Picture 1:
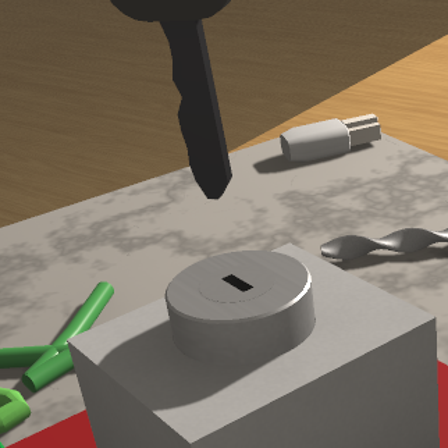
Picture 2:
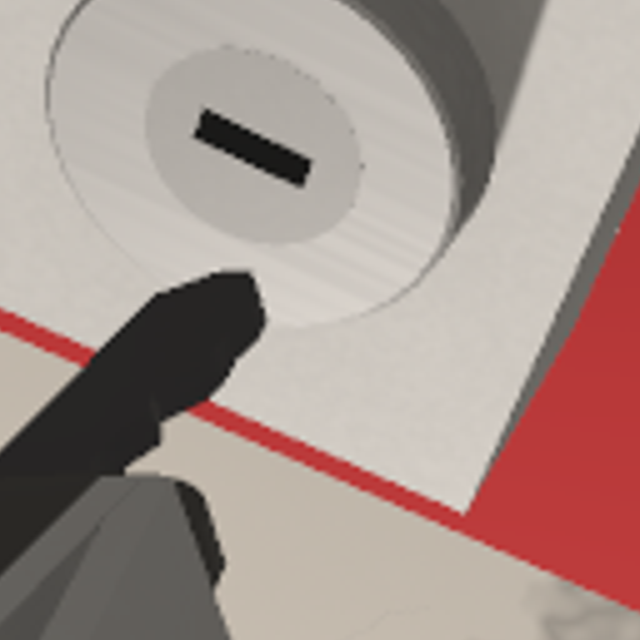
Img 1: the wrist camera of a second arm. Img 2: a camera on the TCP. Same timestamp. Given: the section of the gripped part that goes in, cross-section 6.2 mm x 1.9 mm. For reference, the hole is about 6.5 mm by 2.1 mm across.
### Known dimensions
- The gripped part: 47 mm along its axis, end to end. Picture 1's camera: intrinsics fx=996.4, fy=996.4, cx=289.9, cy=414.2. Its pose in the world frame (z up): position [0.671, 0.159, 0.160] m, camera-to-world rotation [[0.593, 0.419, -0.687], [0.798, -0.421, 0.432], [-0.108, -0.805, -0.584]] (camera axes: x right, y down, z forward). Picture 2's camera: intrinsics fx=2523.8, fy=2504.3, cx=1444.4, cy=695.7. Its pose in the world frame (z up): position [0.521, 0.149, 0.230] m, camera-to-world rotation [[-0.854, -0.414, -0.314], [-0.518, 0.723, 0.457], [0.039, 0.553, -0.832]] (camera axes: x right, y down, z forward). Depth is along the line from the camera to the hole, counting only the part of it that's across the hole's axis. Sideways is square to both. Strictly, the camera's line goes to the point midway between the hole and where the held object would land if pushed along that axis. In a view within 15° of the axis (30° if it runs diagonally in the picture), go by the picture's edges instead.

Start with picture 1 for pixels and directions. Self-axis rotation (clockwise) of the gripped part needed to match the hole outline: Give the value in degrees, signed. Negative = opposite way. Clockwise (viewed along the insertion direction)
33
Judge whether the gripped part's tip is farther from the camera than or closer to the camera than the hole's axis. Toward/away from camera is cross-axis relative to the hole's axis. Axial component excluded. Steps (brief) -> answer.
Picture 1: tip at (215, 196), hole at (237, 283)
Picture 2: tip at (238, 286), hole at (253, 148)
Let g be the gap along the axis, d the offset away from picture 1's camera, and s the offset to the right in picture 1
s ≈ -1.2 mm
In picture 1 it looks 13.6 mm out along the axis: 0.88 g + 0.47 d = 13.6
In picture 2 it looks 4.2 mm across the axis (right is positive): 0.98 d - 0.2 s = 4.2
Solving: g = 13.3 mm, d = 4.0 mm
Answer: farther
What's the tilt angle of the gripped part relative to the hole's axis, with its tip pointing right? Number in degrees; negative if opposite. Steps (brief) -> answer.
Tip at (215, 196)
20 mm back along its center line: (188, 68)
If it were straight, that would be at (194, 65)
The difference has a component of 6.0 px left
At about 7.02 px/mm, that's 6.0 / 7.02 = 0.9 mm
Its tail end leans asin(0.9 / 20) = 3° that way, so its tip points right
Answer: 3
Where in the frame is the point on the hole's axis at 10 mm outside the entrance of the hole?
(228, 225)
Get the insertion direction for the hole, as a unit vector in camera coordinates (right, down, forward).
[0.11, 0.80, 0.58]
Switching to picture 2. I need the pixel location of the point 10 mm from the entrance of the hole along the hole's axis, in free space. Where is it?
(190, 215)
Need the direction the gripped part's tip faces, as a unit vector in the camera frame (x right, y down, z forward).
[-0.06, -0.51, 0.86]
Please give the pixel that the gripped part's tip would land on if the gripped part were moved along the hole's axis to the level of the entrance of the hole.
(318, 194)
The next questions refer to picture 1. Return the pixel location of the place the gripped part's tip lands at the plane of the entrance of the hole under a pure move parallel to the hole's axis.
(228, 272)
